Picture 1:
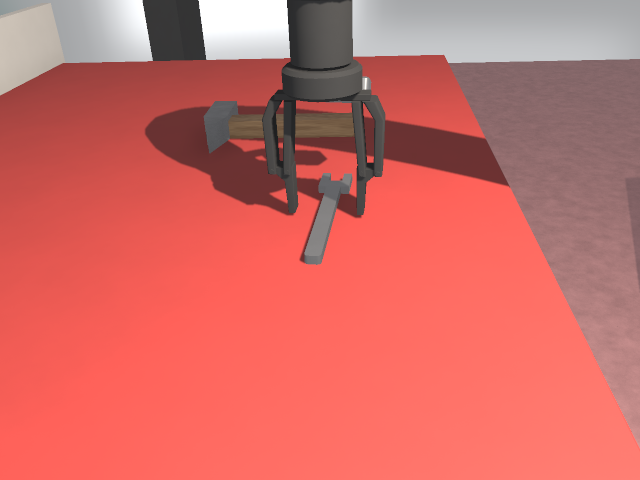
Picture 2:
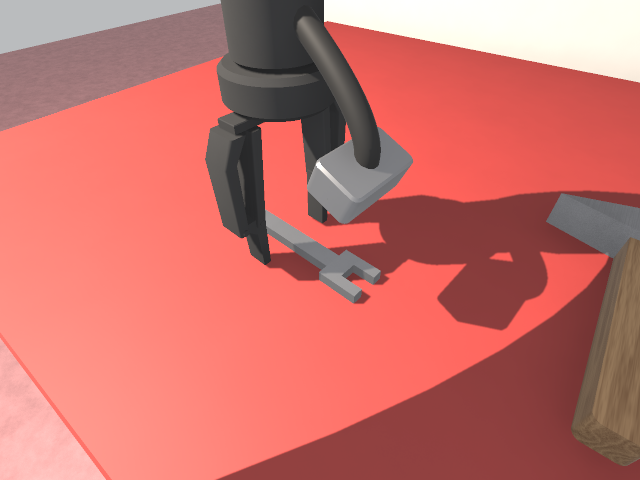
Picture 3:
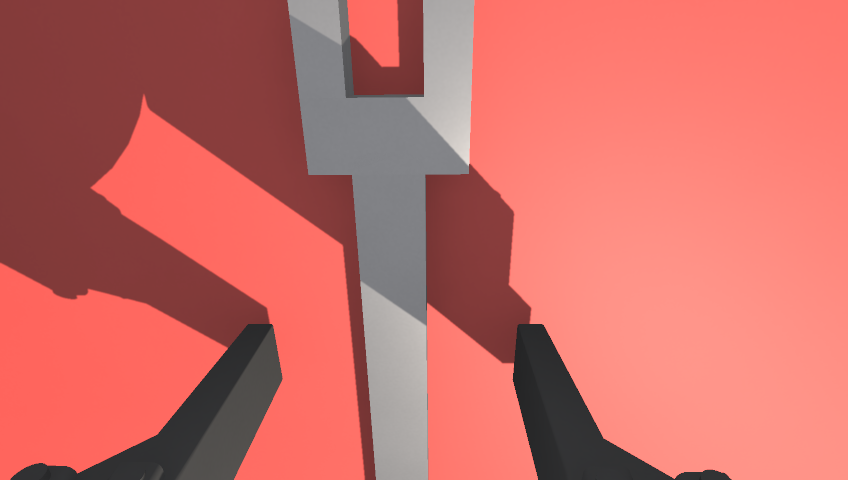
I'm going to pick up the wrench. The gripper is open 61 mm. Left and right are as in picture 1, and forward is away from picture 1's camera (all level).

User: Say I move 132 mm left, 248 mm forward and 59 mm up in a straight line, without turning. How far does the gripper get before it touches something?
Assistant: All the way
